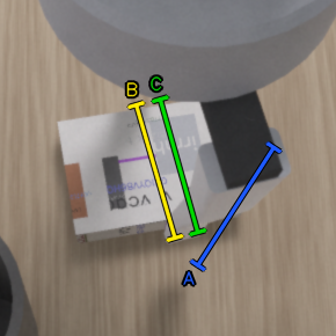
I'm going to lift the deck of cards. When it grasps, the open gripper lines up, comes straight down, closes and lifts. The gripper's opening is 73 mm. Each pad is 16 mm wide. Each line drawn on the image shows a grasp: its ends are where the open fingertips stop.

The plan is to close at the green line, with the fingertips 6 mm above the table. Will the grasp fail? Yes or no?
No
